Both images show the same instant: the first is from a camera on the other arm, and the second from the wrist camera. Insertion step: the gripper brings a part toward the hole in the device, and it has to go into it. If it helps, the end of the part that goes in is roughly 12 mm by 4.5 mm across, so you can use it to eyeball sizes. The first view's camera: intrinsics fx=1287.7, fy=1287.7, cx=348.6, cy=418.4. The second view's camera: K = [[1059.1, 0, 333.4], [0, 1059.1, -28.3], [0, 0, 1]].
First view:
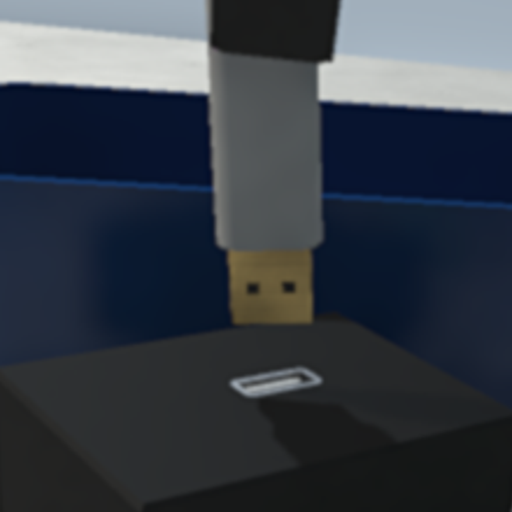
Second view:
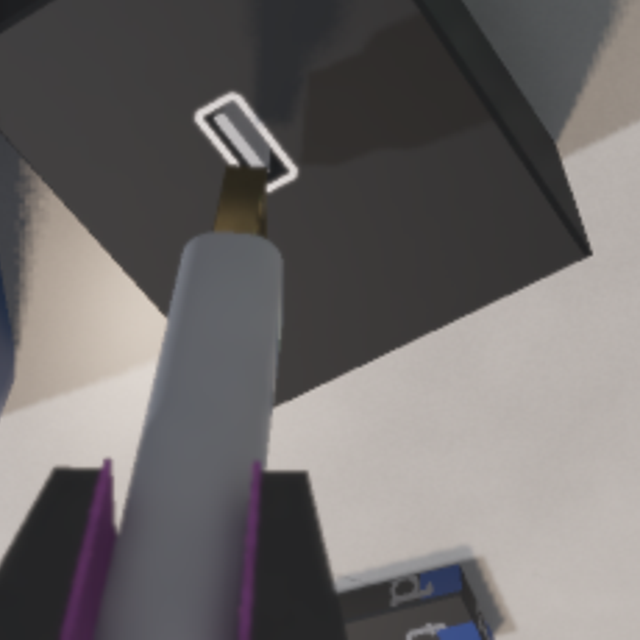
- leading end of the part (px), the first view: (272, 319)
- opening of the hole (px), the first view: (276, 382)
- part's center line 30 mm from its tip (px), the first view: (265, 120)
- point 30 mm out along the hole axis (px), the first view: (286, 194)
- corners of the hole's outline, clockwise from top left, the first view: (235, 383), (301, 370), (317, 381), (251, 394)
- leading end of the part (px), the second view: (247, 206)
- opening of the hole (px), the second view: (246, 144)
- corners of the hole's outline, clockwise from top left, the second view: (201, 116), (233, 98), (291, 172), (259, 189)
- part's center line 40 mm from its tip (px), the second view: (188, 555)
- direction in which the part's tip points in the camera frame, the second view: [0.04, -0.48, 0.88]
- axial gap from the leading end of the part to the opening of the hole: 10.7 mm
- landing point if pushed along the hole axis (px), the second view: (254, 152)
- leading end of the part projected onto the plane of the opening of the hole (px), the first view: (269, 384)
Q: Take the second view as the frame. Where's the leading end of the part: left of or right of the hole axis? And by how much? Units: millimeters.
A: right, 1.0 mm
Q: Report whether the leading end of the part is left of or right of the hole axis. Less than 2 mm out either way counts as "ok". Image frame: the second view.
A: ok
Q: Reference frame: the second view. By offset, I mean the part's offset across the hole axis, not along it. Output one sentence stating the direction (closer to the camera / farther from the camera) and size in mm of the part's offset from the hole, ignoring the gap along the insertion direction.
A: The part is 1.0 mm farther from the camera.
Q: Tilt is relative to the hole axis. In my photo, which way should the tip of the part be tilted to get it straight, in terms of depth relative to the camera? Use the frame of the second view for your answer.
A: Away from the camera
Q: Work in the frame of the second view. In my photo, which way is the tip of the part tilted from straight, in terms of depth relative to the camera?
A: Toward the camera
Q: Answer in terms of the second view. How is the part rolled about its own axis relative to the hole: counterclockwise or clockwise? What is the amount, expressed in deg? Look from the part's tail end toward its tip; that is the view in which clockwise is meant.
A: clockwise, 34°
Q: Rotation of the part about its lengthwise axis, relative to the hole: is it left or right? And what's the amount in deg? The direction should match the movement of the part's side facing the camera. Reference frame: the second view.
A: right, 34°
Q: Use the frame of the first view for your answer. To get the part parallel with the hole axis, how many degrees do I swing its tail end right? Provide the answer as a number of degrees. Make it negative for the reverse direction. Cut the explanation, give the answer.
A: 5
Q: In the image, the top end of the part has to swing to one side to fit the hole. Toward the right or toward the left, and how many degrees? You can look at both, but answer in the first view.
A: Toward the right, 5°
